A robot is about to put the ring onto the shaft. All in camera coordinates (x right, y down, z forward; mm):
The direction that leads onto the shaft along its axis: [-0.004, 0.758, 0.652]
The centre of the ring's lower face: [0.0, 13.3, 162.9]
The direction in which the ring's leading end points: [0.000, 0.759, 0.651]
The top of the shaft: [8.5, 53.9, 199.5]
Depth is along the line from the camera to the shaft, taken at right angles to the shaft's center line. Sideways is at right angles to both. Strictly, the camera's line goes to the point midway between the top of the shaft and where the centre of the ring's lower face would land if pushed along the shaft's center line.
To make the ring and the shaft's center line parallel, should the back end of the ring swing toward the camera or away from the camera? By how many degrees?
0.0°
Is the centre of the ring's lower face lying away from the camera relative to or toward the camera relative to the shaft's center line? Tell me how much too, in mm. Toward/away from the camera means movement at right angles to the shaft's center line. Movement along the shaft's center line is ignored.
Toward, 1.6 mm
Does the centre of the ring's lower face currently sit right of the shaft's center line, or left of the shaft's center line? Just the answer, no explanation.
Left
